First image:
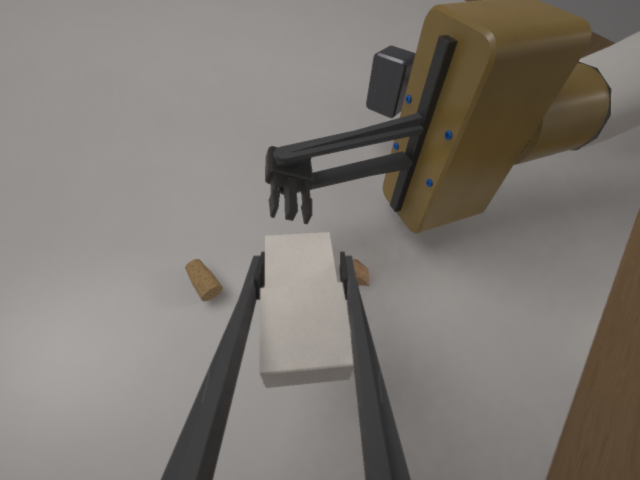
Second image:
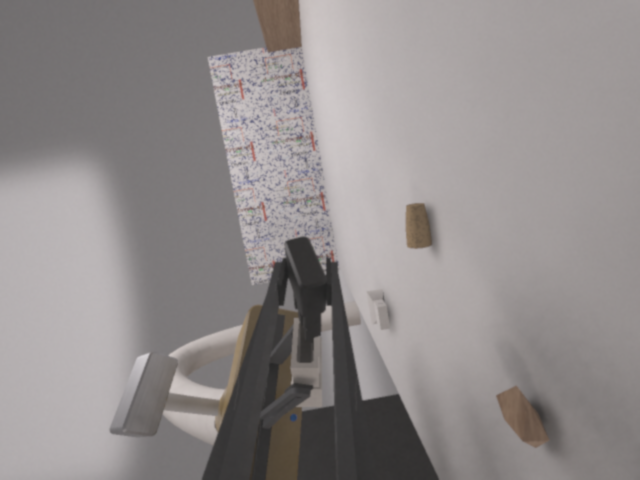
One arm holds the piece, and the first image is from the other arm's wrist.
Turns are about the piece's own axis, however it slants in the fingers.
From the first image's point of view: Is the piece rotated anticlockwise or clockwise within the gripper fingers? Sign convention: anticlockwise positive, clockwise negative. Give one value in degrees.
-20
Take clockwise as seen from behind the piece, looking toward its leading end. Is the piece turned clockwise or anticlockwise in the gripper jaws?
Anticlockwise
